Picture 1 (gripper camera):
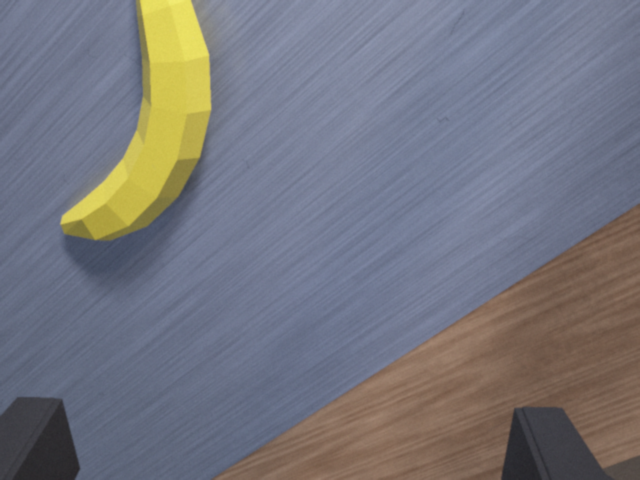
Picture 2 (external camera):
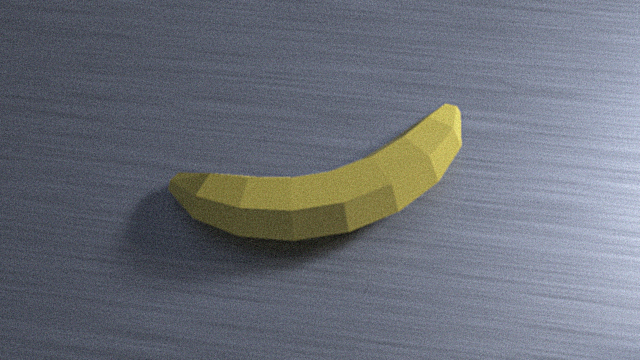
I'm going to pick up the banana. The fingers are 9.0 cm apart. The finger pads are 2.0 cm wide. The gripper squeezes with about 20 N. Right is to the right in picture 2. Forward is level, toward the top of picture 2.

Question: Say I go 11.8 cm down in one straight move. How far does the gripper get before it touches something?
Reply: All the way
